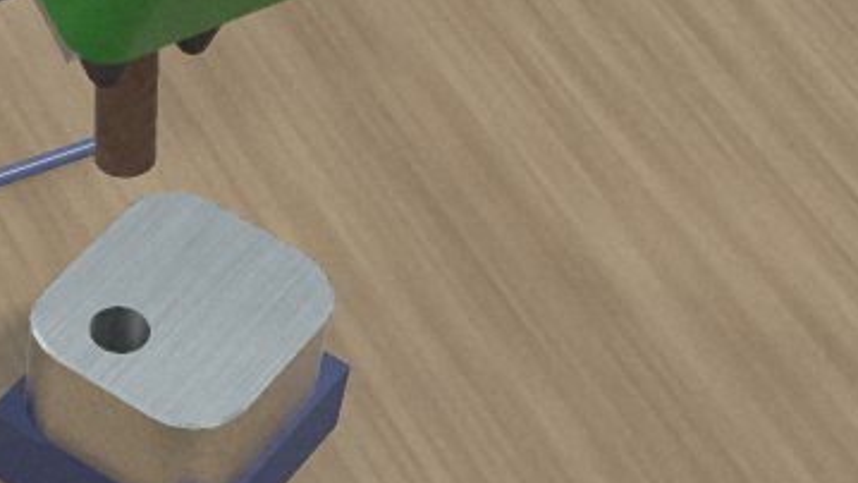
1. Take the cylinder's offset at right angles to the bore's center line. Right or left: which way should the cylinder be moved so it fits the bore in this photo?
right
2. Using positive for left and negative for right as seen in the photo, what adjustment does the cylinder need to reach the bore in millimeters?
-2.2 mm
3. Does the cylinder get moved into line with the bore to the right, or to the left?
right
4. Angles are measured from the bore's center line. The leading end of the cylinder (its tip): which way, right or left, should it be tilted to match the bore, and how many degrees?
Left, 4°
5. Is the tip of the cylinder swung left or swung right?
It's swung right.
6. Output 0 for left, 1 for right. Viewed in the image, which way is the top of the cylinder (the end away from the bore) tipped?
0
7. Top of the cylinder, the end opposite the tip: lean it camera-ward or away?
Camera-ward
